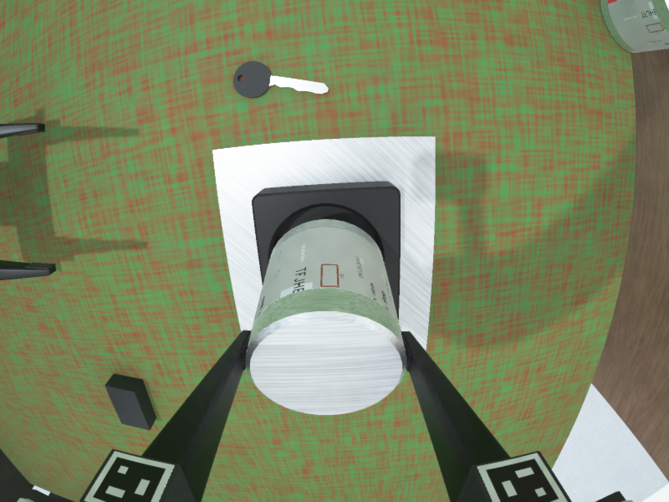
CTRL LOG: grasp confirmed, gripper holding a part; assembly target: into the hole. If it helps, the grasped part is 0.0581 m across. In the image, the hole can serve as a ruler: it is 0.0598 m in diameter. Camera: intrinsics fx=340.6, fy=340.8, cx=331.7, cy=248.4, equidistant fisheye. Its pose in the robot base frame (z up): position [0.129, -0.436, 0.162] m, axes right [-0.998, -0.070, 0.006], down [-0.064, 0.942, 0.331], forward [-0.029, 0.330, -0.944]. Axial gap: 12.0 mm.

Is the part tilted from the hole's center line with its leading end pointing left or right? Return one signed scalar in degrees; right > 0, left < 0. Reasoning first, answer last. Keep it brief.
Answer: Leading end at (326, 269)
50 mm back along its center line: (326, 340)
If it were straight, that would be at (325, 320)
The difference has a component of 1.3 px right
At about 2.61 px/mm, that's 1.3 / 2.61 = 0.5 mm
Its back end leans asin(0.5 / 50) = 1° that way, so its leading end points left
=> -1
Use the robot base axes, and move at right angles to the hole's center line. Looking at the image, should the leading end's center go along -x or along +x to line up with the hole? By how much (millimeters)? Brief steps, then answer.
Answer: Move right ≈ -0.3 mm, along [-1.00, -0.04, 0.00]
Move to the far side ≈ 0.3 mm, along [-0.04, 1.00, 0.00]
x: -0.3 × -1.0 + 0.3 × -0.04 = 0.3 mm
=> 0.3 mm +x
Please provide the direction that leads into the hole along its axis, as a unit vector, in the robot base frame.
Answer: [0.00, 0.00, -1.00]
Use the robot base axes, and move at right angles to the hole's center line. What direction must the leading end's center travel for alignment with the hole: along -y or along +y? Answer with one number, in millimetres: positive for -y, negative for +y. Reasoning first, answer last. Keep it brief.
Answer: Move right ≈ -0.3 mm, along [-1.00, -0.04, 0.00]
Move to the far side ≈ 0.3 mm, along [-0.04, 1.00, 0.00]
y: -0.3 × -0.04 + 0.3 × 1.0 = 0.3 mm
=> -0.3
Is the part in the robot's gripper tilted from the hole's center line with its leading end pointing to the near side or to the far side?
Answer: near side
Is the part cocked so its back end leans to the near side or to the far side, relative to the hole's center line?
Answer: far side
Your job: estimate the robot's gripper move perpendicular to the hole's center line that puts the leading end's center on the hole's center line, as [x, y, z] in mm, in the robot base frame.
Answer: [0.3, 0.3, 0.0]
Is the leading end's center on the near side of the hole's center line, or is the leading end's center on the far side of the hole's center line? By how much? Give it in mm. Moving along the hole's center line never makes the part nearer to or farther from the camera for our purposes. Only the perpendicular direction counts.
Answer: 0.3 mm to the near side
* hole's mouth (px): (326, 261)
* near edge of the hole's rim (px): (327, 207)
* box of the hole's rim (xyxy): [271, 207, 380, 308]
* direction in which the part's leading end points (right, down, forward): [-0.01, -0.51, 0.86]
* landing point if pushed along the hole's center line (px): (326, 260)
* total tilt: 11 degrees
